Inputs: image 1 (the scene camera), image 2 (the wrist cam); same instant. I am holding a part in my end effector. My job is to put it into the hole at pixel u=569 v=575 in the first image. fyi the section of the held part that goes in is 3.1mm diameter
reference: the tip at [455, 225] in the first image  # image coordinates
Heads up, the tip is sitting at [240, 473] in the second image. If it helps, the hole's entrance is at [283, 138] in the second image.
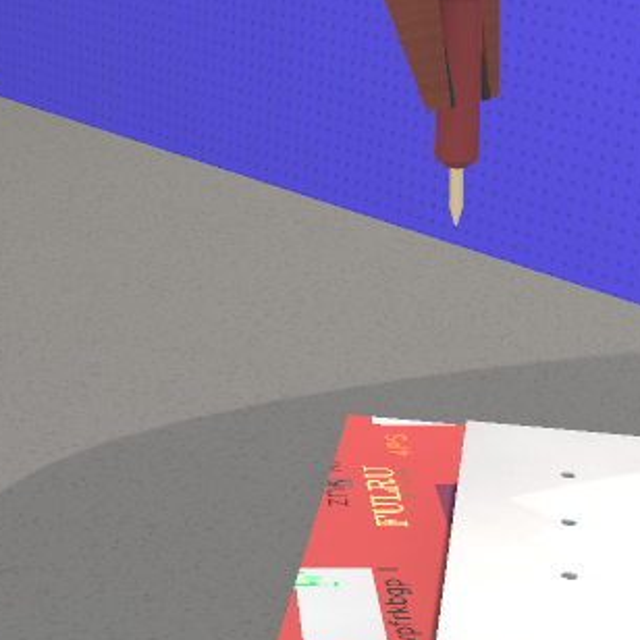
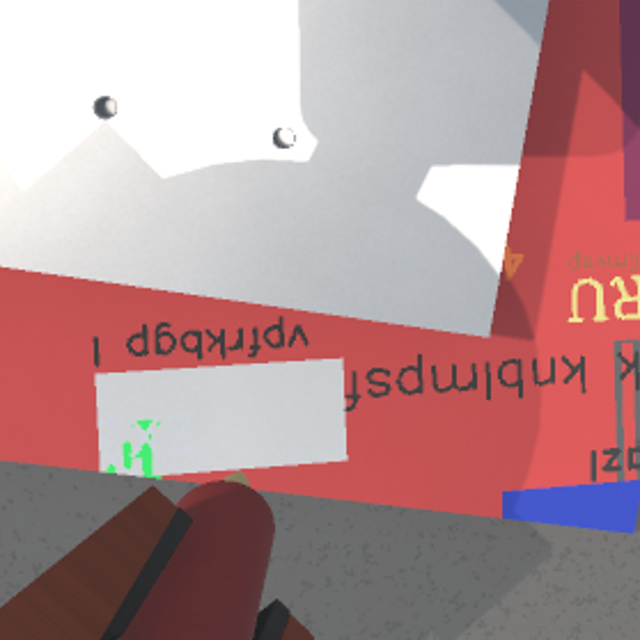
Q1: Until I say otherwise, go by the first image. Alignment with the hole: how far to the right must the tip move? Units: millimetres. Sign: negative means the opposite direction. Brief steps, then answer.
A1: Tip at [455, 225], hole at [569, 575]
Gap along the axis ≈ 87.2 mm
Pushed straight in, it lands at [428, 575]
Its miss has a component of 140.1 px to the left
Scale that way ≈ 4.16 px/mm
Offset = 140.1 / 4.16 = 33.7 mm
Answer: 33.7
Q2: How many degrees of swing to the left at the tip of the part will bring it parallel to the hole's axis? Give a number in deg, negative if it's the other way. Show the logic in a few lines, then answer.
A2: Tip at [455, 225]
30 mm back along its center line: [458, 93]
If it were straight, that would be at [466, 93]
The difference has a component of 8.0 px to the left
At about 4.57 px/mm, that's 8.0 / 4.57 = 1.8 mm
Its back end leans asin(1.8 / 30) = 3° that way, so its tip points to the right
Answer: 3
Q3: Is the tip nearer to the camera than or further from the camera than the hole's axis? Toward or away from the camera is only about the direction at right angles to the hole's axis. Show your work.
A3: Tip at [455, 225], hole at [569, 575]
Gap along the axis ≈ 87.2 mm
Pushed straight in, it lands at [428, 575]
Its miss has a component of 13.9 px nearer to the camera
Scale that way ≈ 1.91 px/mm
Offset = 13.9 / 1.91 = 7.3 mm
Answer: nearer
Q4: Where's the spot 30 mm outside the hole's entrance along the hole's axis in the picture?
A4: [581, 462]
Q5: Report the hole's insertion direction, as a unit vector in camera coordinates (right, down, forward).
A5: [-0.07, 0.95, 0.31]
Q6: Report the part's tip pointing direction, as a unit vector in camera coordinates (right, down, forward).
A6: [-0.01, 0.95, 0.30]
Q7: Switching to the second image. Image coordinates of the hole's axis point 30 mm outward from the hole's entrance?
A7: [270, 142]
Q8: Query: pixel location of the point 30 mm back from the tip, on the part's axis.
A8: [199, 597]
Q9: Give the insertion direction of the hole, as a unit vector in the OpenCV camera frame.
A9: [-0.19, -0.05, 0.98]
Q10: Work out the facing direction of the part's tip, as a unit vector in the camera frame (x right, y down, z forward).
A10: [-0.18, -0.11, 0.98]
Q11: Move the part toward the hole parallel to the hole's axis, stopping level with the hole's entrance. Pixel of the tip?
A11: [290, 330]
